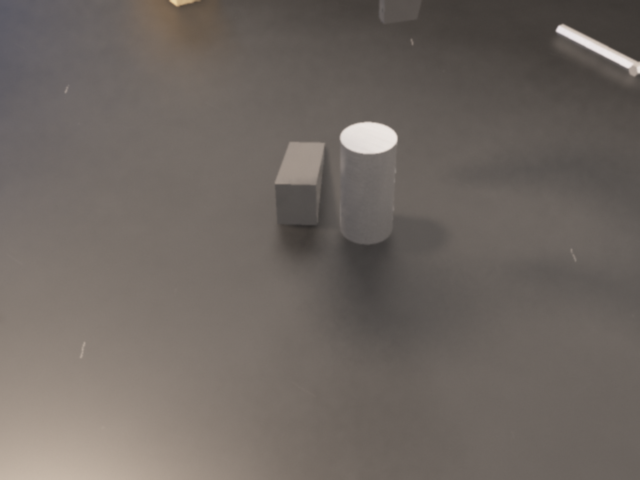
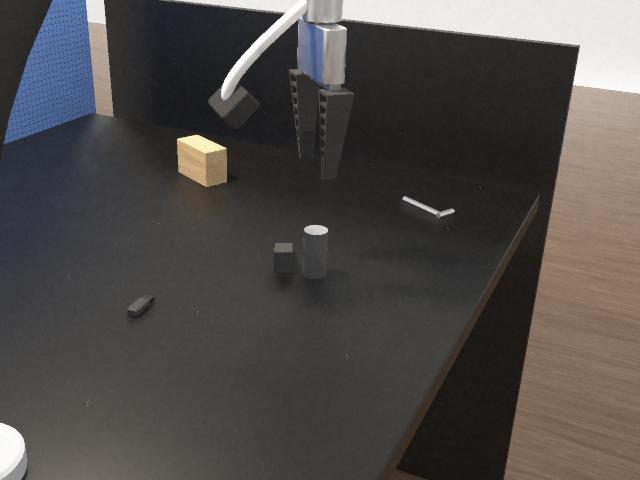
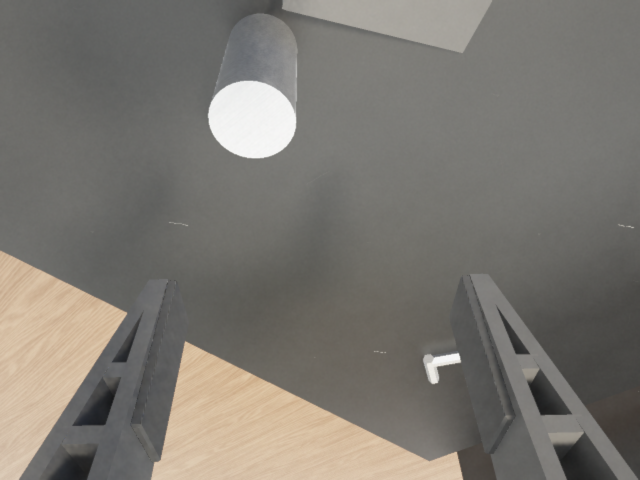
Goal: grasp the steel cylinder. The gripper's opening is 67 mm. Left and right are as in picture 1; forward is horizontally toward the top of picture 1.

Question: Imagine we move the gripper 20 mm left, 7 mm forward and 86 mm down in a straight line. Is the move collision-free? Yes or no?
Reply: No
